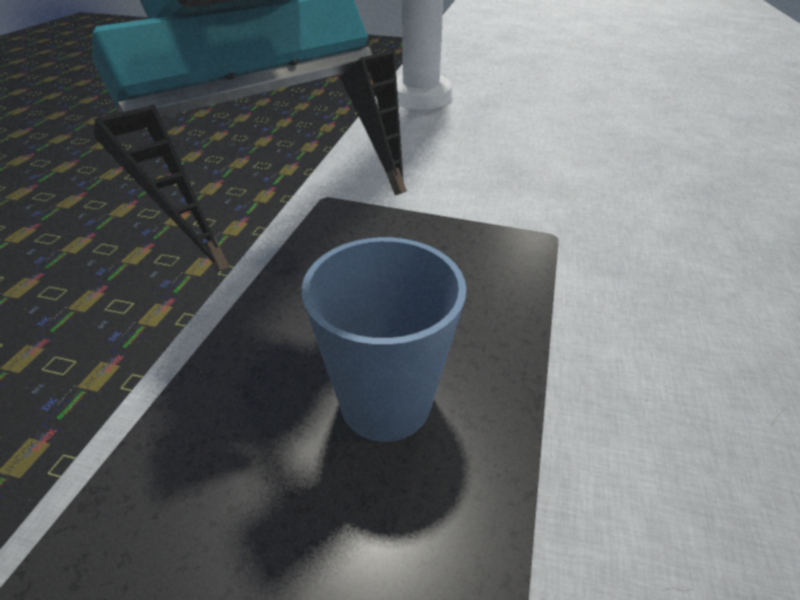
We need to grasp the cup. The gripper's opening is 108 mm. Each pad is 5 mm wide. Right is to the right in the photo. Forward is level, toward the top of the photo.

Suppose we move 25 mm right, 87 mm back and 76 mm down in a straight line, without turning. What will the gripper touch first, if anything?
The cup
